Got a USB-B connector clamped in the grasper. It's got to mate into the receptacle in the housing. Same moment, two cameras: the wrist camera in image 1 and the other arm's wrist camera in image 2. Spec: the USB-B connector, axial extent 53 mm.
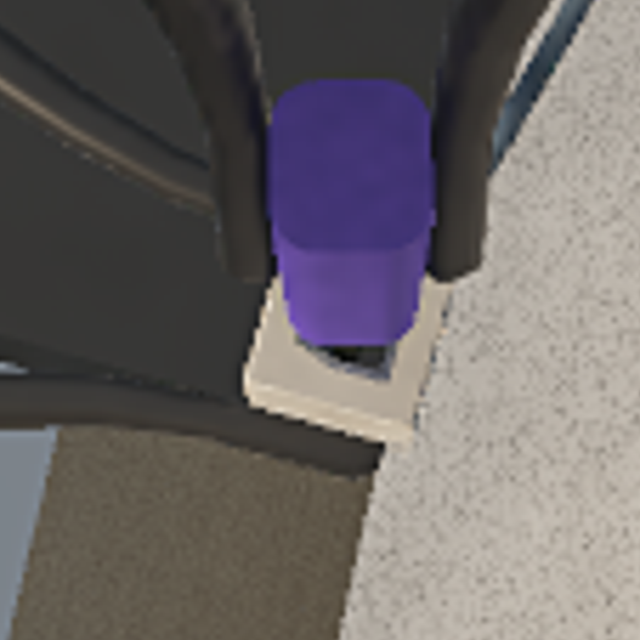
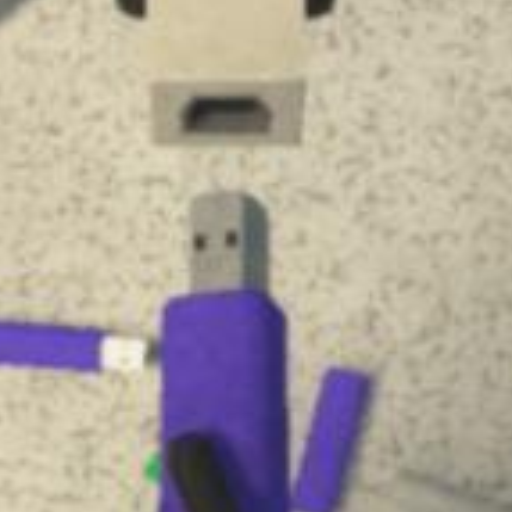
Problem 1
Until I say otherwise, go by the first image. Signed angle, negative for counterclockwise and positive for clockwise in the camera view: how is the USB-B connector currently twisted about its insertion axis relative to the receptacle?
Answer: -16°

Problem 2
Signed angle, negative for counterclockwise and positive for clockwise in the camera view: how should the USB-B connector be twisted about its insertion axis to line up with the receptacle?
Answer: 16°
